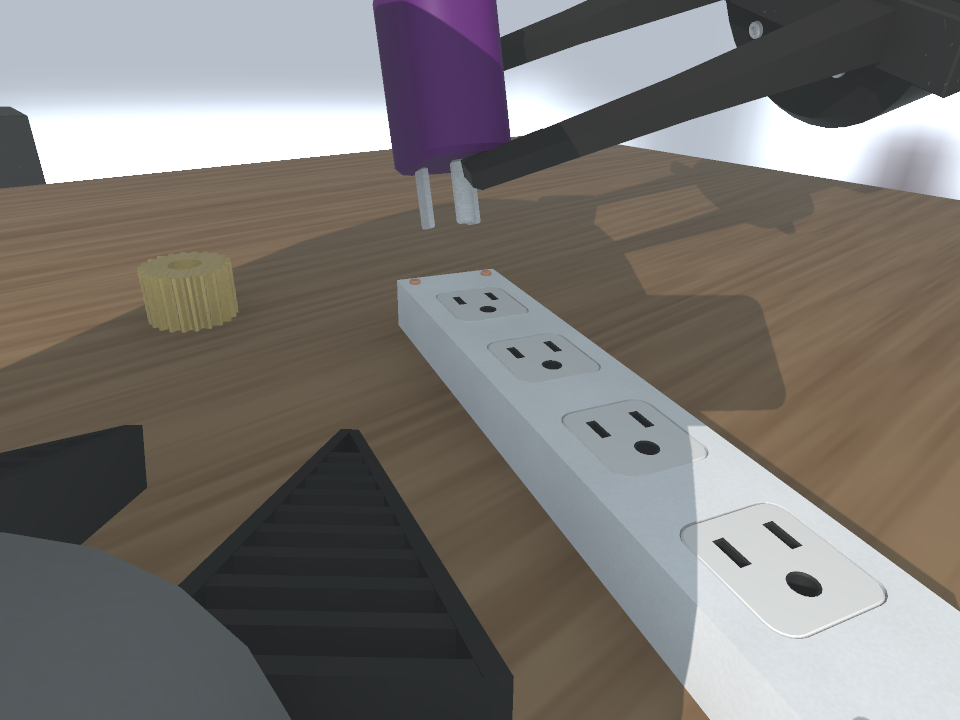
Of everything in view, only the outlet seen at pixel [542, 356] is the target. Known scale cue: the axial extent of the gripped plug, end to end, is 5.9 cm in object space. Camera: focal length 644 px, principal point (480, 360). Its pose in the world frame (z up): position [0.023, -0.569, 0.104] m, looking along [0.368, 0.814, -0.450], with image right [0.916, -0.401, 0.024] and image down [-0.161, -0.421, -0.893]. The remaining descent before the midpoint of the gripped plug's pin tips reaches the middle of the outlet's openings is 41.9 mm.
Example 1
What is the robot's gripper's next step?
Swing the gripped plug's upper end 8.8 degrees right and 16.7 degrees closer to the camera, pivoting on its tip. Shift the gripped plug 24.7 mm right and 11.2 mm farther from the camera. Then slide it straight in.
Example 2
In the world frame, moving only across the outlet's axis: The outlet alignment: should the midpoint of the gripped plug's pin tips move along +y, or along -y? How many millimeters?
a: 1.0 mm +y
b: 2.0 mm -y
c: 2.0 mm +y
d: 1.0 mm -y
d
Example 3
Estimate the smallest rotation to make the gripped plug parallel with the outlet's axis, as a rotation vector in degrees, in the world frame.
[19, 1, 0]
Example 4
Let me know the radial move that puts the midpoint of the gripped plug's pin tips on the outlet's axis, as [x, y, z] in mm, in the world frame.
[27.1, -1.0, 0.0]
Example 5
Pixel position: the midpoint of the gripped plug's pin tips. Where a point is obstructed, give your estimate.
(458, 224)
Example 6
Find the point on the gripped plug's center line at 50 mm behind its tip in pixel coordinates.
(433, 16)
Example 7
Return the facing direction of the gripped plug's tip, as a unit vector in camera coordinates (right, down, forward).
[0.12, 0.98, 0.17]
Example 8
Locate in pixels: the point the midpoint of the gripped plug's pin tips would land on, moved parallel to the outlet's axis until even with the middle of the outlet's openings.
(456, 370)
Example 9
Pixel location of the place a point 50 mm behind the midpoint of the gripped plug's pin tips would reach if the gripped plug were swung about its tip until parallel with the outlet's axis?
(460, 1)
